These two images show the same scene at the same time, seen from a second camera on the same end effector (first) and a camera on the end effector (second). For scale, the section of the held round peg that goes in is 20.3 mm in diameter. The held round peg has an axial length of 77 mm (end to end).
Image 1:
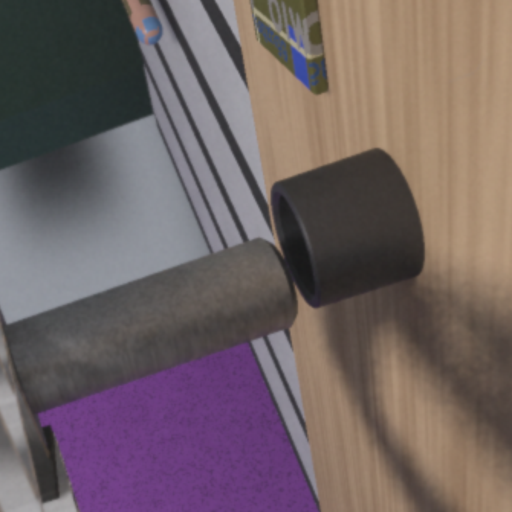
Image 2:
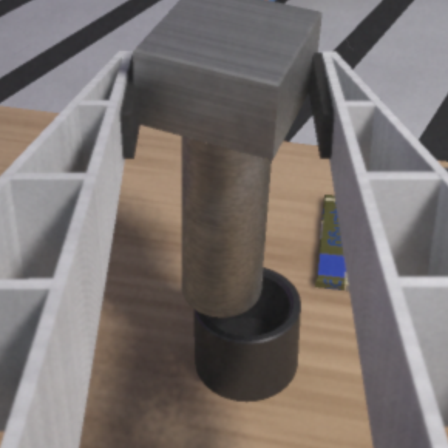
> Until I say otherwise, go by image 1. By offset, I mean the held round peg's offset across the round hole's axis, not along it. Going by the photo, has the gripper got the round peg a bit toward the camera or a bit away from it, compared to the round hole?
A bit away from the camera, 3 mm.

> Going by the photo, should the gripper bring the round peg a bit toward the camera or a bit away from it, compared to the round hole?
A bit toward the camera, 3 mm.

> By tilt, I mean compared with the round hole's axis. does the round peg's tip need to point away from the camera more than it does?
no

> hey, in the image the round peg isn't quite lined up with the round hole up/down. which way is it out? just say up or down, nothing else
down
